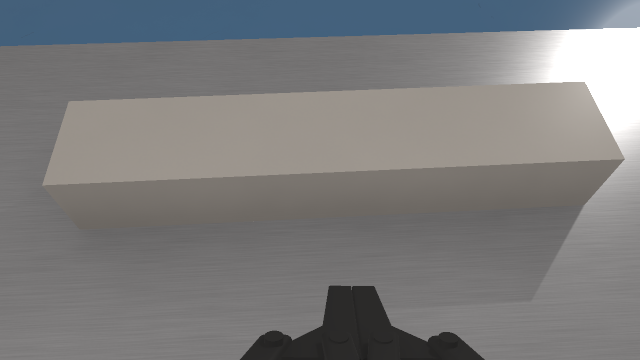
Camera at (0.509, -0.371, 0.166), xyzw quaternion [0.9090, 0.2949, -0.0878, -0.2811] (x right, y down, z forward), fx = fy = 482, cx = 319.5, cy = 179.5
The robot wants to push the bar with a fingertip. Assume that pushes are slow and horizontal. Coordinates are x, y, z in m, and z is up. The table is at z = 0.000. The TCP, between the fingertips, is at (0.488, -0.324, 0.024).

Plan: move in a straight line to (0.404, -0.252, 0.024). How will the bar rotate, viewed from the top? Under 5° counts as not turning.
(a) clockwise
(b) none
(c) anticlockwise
a

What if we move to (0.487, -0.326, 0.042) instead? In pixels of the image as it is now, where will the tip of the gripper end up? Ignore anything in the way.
(348, 286)

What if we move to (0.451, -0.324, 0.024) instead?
(257, 241)
